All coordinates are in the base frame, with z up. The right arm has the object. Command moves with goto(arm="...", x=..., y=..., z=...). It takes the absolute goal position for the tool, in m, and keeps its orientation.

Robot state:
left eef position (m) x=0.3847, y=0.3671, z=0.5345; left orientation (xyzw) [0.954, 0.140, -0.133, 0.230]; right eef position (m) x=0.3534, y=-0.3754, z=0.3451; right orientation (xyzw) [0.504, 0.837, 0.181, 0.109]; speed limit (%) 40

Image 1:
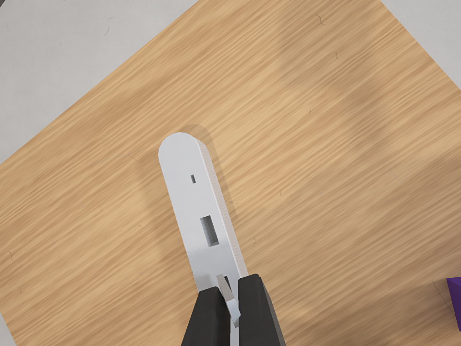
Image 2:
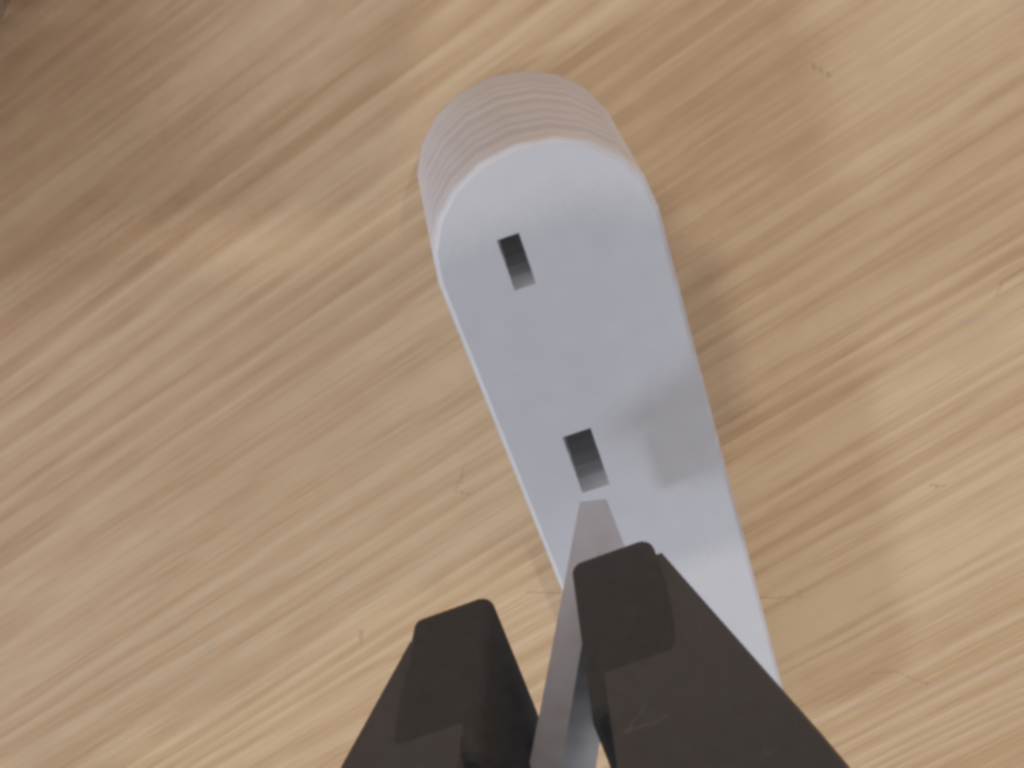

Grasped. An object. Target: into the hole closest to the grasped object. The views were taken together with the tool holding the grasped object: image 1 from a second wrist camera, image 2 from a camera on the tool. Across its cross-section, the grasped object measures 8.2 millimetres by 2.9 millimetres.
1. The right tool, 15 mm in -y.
goto(arm="right", x=0.3534, y=-0.3904, z=0.3451)
